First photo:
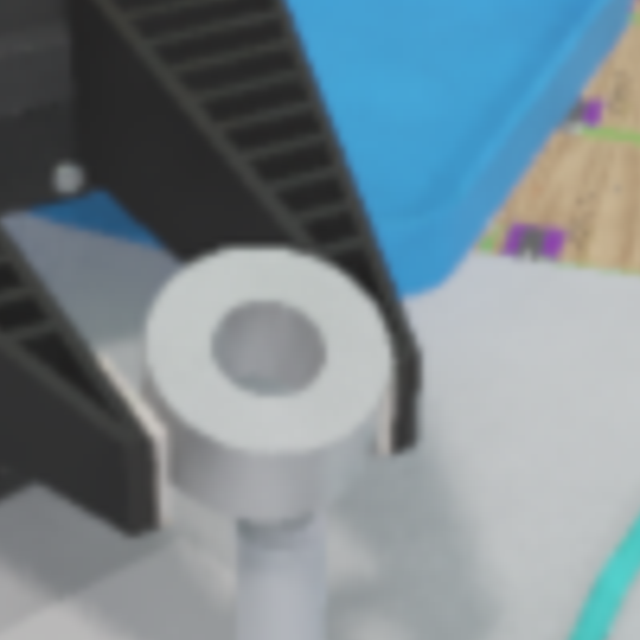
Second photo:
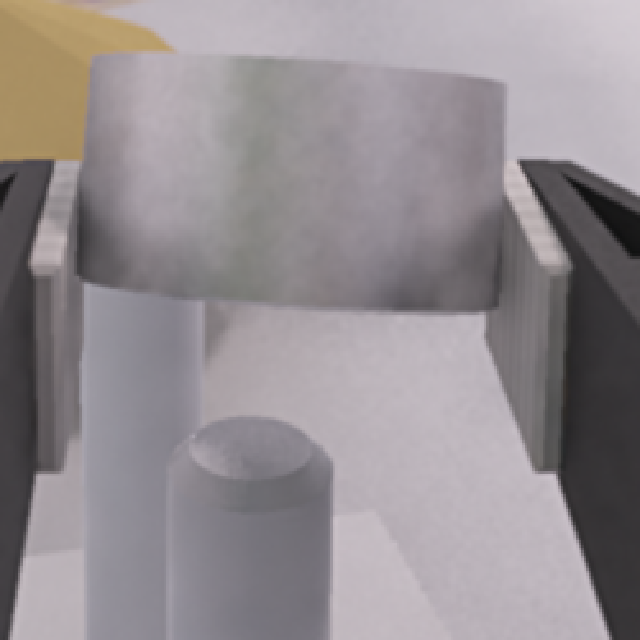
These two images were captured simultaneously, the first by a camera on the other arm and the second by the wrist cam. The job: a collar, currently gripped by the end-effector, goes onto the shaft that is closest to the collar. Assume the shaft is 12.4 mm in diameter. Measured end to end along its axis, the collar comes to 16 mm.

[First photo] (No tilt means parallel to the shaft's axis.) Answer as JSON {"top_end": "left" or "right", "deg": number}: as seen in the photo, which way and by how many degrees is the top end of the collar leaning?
{"top_end": "right", "deg": 6}
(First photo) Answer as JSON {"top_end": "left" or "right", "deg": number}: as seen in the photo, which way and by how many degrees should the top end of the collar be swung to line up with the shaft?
{"top_end": "left", "deg": 6}
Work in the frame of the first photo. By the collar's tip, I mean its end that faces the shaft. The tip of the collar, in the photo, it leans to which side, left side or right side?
left
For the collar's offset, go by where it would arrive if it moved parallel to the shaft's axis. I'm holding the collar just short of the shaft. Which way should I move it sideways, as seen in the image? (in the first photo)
Right.
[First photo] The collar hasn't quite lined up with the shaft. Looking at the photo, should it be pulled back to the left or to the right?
It should be pulled back to the right.
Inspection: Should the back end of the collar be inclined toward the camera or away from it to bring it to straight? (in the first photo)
The back end should be inclined 20° away from the camera.
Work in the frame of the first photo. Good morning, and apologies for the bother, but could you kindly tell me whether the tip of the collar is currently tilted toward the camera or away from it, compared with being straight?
Away
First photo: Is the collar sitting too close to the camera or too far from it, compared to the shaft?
Too far
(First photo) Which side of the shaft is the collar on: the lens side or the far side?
the far side
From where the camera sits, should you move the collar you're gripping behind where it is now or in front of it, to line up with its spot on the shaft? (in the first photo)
In front
